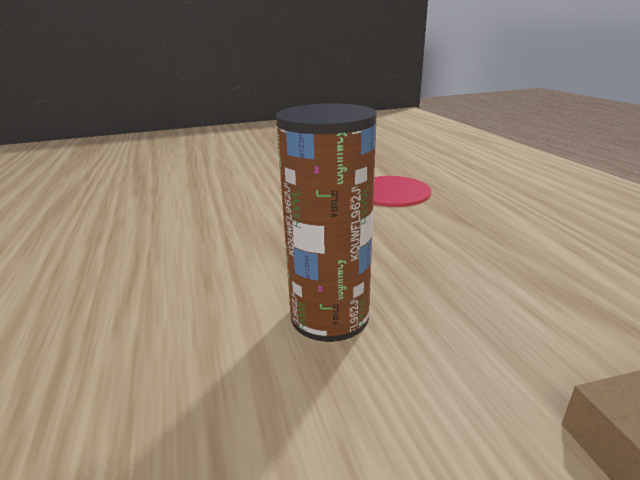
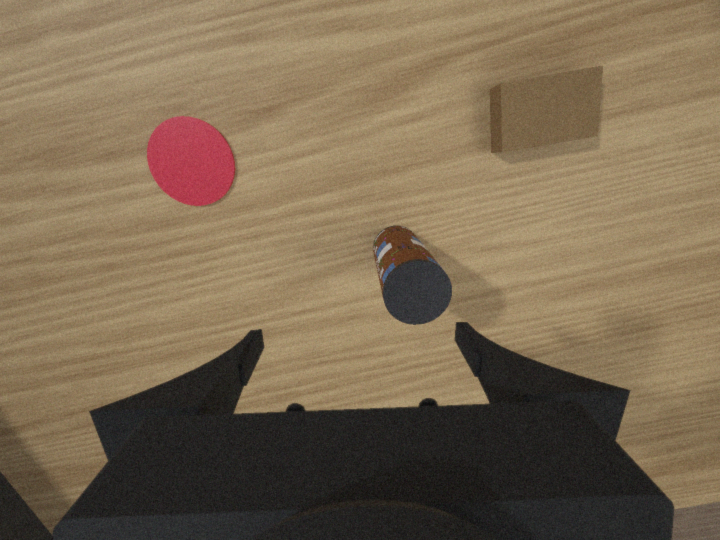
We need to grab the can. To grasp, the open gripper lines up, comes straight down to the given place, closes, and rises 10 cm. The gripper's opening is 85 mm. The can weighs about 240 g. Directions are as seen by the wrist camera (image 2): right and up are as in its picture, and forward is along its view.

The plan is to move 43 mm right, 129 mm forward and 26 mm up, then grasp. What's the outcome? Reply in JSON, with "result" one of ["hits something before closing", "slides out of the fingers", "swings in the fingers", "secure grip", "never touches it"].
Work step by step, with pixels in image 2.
Open fingertips: (360, 274) and (460, 271)
Their height above the table: 105 mm
Way in: clear.
The fingers overlap it by 29 mm from their tips.
Width at the pads: 52 mm
Once gripped, the pads press on it about 5° from head-on.
Weight: about 240 g
Center of mass: (404, 266), 7 mm horizontally from the middle of where it's gripped
The pads can hold that.
Answer: {"result": "secure grip"}

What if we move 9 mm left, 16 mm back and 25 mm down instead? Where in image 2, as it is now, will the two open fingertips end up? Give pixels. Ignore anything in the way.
(229, 411) and (444, 403)
